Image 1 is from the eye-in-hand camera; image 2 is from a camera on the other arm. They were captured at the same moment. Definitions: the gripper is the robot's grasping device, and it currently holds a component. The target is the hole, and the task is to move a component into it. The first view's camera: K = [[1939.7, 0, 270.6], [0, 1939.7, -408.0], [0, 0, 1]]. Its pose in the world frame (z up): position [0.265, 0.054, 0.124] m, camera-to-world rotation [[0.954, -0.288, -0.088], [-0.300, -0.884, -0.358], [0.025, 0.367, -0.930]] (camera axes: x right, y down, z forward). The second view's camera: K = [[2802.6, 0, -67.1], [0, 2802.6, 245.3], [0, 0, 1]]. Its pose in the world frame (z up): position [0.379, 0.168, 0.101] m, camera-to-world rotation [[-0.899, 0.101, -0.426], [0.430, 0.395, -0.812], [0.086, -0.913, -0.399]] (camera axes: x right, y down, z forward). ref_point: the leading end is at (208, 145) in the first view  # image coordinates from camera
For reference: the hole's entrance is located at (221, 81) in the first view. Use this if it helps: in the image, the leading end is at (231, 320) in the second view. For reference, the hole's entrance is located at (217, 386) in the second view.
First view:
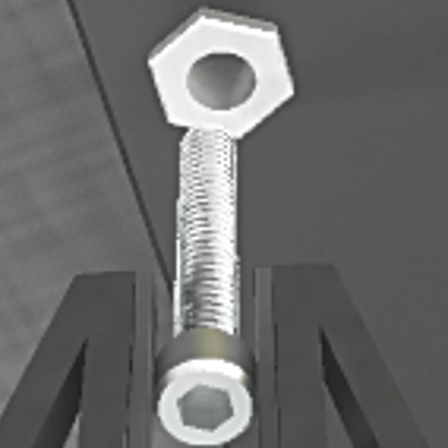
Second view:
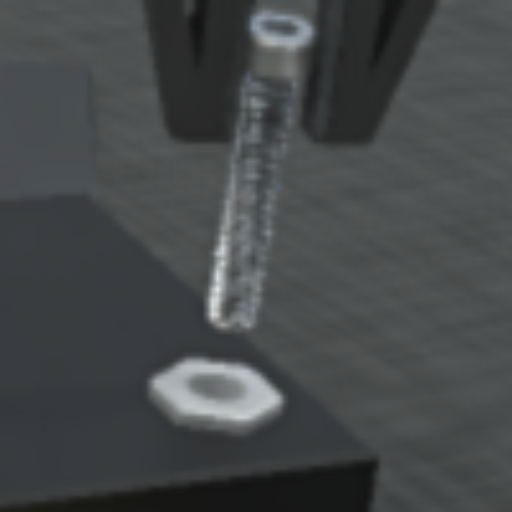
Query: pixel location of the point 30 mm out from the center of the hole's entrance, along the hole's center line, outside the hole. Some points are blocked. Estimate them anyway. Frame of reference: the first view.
(221, 315)
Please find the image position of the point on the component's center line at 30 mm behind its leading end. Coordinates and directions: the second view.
(275, 50)
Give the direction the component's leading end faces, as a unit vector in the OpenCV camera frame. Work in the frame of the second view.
[-0.09, 0.89, 0.45]
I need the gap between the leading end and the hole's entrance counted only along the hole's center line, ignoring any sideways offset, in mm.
7 mm
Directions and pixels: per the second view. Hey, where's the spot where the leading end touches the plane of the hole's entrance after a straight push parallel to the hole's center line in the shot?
(223, 377)
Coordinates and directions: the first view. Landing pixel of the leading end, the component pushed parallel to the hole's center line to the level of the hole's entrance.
(208, 100)
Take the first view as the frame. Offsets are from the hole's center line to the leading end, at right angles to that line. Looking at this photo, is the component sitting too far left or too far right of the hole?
It's sitting too far left.
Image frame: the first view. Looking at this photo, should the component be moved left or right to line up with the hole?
It should be moved right.
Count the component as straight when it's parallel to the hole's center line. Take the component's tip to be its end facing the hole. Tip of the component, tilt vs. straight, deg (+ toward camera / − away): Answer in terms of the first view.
-3°
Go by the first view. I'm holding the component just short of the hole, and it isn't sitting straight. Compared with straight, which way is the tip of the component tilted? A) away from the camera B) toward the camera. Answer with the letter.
A
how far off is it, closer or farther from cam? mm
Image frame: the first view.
farther, 2 mm
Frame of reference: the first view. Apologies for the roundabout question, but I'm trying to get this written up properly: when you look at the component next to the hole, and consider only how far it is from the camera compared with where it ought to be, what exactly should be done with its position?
Move it closer to the camera
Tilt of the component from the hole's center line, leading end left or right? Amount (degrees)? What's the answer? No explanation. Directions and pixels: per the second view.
left, 1°
